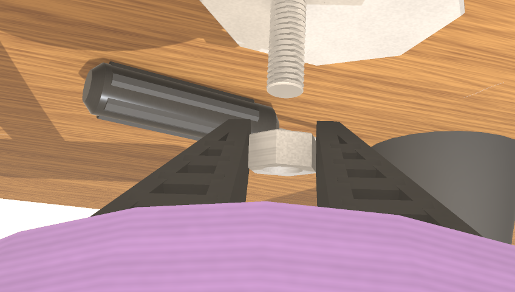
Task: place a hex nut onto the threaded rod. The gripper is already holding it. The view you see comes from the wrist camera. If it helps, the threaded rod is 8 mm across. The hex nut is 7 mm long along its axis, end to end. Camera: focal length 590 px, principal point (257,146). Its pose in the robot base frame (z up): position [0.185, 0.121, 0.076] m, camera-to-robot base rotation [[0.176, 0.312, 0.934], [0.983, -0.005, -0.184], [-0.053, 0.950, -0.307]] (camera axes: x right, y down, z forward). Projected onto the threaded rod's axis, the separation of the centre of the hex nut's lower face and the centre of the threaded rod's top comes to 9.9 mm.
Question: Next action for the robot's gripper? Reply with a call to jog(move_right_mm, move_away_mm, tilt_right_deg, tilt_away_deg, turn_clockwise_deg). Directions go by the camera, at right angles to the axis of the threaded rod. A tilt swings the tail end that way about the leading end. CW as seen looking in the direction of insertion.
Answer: jog(0.0, -0.6, -1, -6, 0)

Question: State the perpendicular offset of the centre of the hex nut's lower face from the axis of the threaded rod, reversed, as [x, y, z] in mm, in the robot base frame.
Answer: [-0.6, 0.1, 0.0]

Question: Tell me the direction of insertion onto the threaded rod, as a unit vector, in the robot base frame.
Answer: [0.00, 0.00, -1.00]

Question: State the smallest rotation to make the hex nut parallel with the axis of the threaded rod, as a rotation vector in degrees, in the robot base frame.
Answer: [0, -6, 0]

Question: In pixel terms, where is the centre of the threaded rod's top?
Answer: (284,91)

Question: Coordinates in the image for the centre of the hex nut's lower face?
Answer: (283,137)

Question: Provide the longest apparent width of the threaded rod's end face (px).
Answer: 37 px

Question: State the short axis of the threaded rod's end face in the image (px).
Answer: 15 px

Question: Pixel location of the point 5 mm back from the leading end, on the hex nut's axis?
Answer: (282,161)

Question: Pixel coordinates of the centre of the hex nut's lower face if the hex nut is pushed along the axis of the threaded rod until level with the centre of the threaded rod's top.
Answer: (285,92)
